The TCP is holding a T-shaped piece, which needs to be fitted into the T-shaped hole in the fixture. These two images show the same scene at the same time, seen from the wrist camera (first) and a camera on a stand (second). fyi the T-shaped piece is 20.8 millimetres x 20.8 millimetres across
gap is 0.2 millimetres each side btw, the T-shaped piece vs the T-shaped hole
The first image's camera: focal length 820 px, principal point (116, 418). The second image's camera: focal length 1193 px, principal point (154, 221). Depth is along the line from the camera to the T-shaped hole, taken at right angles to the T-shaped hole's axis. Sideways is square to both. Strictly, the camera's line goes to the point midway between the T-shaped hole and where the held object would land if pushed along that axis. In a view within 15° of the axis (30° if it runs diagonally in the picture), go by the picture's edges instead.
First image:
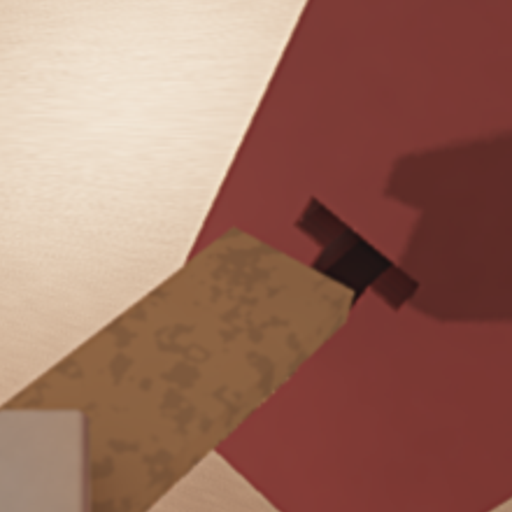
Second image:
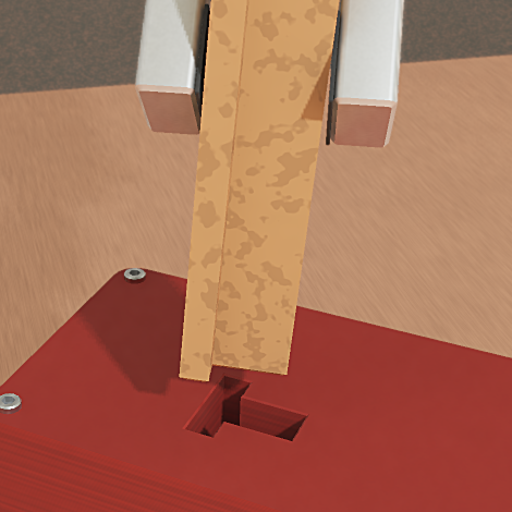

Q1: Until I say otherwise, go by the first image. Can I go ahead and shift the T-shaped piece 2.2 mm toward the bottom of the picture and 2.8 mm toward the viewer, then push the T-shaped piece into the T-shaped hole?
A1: No. That move goes the wrong way. Tilt the T-shaped piece's tail end 4° toward the viewer, pivoting on its tip. Twist it 17° clockwise, as seen from its tail end. Shift the T-shaped piece 2.2 mm toward the bottom of the picture and 2.8 mm away from the viewer. Then guide it straight in.
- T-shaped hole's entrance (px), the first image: (333, 284)
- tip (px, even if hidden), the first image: (286, 306)
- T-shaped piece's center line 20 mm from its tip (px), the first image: (202, 380)
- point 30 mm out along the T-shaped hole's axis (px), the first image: (223, 381)
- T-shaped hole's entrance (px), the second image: (251, 413)
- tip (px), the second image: (236, 358)
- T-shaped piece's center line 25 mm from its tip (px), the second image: (248, 254)
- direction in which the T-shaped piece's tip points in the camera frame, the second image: [-0.06, 0.87, 0.49]
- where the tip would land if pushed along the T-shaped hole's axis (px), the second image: (234, 413)
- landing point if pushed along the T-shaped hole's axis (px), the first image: (334, 265)
